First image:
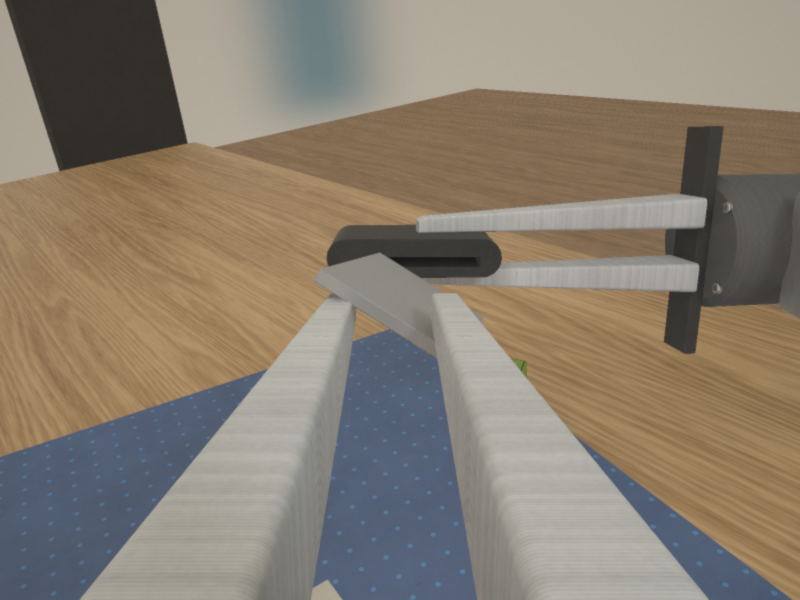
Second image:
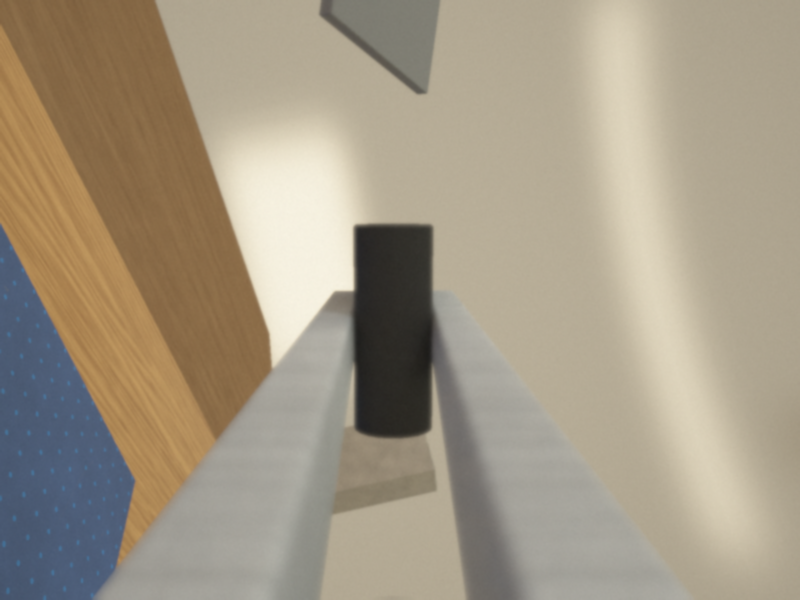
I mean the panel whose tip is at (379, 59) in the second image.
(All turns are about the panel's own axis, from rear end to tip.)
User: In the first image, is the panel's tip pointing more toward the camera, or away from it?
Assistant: away
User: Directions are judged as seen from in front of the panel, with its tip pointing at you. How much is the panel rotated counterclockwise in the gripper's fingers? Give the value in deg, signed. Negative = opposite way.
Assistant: +31.5
